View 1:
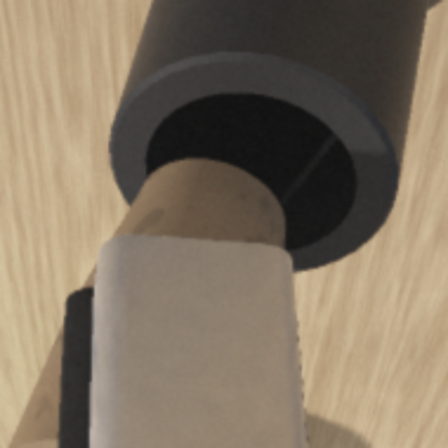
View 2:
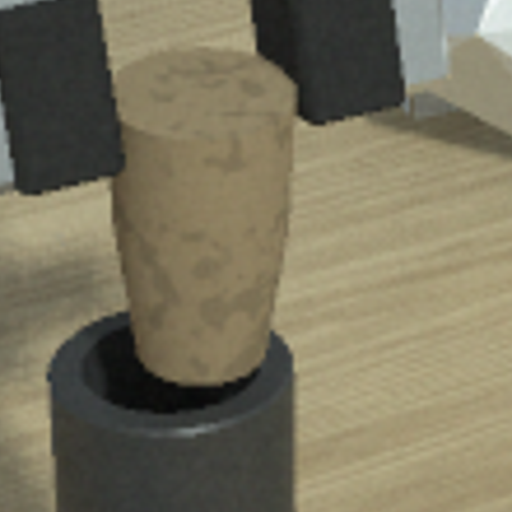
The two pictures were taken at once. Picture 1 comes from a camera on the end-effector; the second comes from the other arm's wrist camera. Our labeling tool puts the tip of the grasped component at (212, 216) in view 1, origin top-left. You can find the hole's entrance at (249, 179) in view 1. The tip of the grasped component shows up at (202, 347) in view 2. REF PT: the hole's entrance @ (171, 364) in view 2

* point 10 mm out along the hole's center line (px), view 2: (167, 268)
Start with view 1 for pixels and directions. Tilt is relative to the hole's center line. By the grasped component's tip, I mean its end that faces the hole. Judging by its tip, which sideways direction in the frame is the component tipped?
Right
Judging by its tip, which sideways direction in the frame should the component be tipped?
Left
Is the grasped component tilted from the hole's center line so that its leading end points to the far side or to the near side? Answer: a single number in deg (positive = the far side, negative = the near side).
0
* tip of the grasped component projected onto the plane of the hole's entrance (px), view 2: (202, 370)
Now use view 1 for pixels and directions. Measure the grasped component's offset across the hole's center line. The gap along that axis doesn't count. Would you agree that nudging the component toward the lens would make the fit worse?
No
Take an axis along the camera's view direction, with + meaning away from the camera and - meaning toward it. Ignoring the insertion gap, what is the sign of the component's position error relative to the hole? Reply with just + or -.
+
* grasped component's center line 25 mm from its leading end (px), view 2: (200, 105)
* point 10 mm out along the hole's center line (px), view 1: (224, 282)
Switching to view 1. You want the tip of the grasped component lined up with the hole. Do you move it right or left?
right
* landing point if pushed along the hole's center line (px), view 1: (218, 194)
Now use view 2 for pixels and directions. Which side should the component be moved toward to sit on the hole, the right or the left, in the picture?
left
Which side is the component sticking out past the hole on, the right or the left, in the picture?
right
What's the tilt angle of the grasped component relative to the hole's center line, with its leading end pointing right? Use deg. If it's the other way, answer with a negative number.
-1
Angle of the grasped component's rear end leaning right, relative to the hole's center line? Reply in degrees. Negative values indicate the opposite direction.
1
